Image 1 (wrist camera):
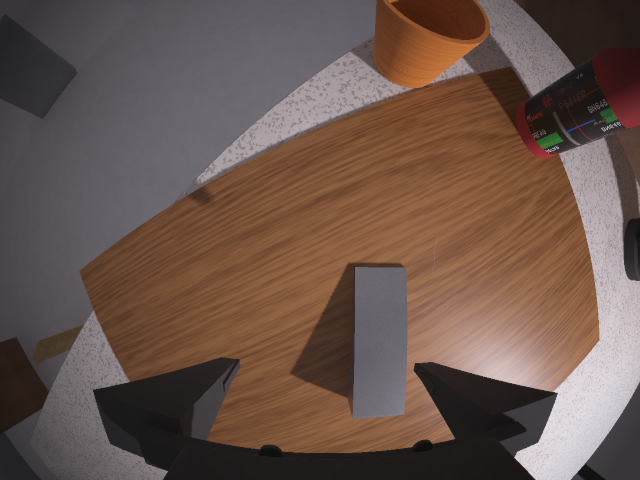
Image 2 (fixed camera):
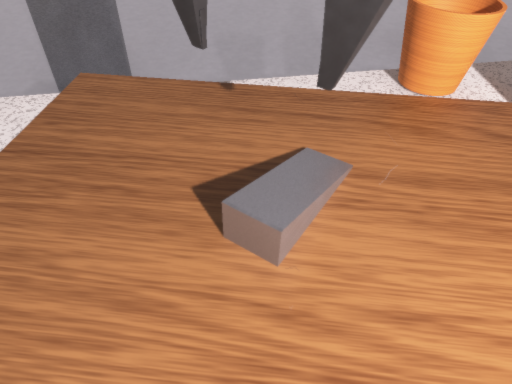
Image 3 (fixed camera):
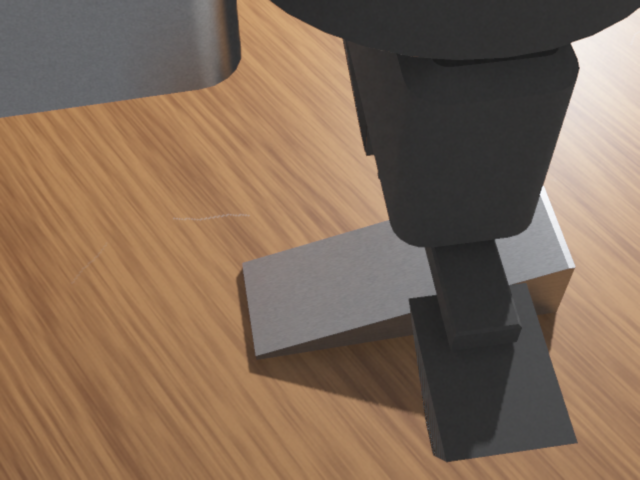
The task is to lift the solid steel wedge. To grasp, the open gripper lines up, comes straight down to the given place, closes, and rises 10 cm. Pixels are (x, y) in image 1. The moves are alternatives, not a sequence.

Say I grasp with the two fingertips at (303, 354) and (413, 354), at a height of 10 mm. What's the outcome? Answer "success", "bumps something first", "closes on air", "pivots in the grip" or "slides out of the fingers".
success

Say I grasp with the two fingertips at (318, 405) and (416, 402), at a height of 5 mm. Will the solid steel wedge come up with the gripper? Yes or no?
No

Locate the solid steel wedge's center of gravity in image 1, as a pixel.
(377, 359)

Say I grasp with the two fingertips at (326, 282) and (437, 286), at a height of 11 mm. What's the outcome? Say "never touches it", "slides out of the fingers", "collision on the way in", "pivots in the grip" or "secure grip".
never touches it

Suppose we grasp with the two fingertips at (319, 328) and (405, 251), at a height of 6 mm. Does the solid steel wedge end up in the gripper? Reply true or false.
false

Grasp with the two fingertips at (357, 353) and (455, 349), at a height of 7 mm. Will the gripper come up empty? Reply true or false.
true

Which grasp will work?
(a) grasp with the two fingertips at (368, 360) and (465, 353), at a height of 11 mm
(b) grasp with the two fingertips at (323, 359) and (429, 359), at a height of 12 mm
(b)

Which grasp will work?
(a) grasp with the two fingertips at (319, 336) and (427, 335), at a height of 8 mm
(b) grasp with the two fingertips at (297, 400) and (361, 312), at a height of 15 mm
(a)

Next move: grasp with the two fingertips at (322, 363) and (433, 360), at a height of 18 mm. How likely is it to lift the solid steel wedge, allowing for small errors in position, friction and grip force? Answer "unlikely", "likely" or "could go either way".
could go either way
